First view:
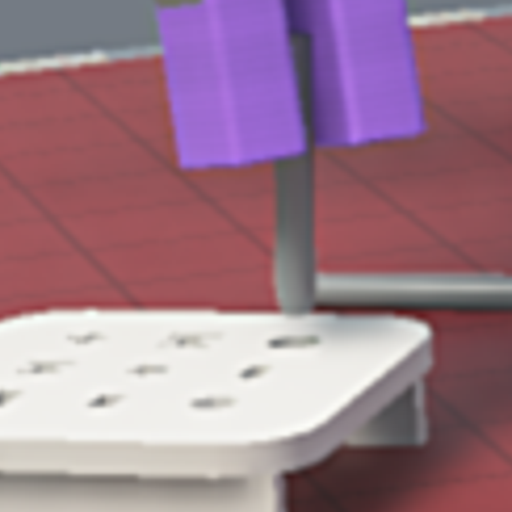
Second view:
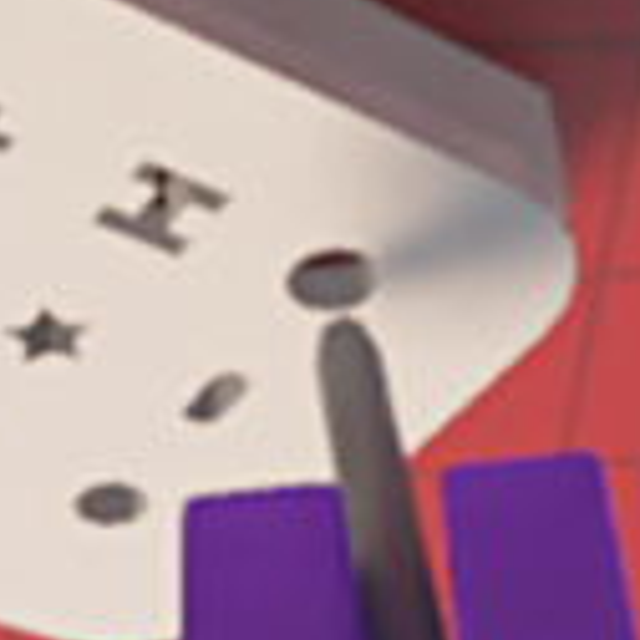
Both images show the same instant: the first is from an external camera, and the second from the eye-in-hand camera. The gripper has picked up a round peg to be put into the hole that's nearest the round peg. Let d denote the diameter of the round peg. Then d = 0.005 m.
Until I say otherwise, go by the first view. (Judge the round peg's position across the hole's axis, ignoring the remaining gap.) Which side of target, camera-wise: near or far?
Near.
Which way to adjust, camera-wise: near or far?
Far.
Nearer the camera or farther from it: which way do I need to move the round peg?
Farther from it.
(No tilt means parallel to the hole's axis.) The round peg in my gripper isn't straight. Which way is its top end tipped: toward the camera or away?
Away from the camera.
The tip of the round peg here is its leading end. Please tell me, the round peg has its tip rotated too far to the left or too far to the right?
Too far to the left.
